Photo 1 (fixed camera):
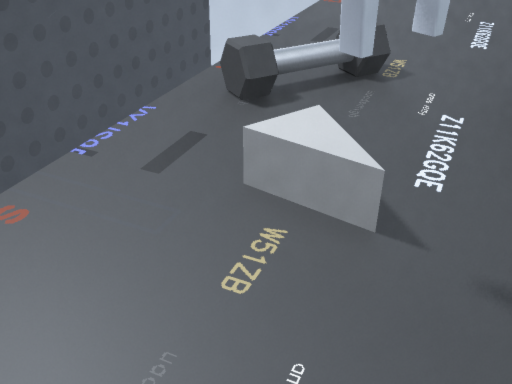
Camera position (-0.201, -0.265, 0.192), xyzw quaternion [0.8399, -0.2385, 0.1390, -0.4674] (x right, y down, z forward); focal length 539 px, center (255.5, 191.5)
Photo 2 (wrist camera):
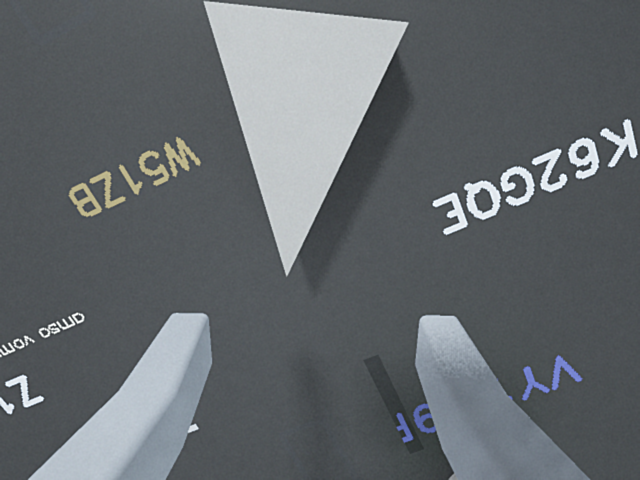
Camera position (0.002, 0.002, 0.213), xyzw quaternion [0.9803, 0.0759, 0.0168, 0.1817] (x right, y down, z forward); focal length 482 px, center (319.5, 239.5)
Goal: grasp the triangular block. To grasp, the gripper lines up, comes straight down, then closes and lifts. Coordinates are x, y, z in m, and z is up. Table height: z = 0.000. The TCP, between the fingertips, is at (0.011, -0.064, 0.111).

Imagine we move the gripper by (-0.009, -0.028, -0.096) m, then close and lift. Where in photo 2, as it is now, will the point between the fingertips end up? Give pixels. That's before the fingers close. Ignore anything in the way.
(286, 273)

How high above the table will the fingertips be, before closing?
0.014 m

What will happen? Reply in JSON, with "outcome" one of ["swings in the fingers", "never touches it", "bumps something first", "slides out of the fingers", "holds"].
{"outcome": "never touches it"}
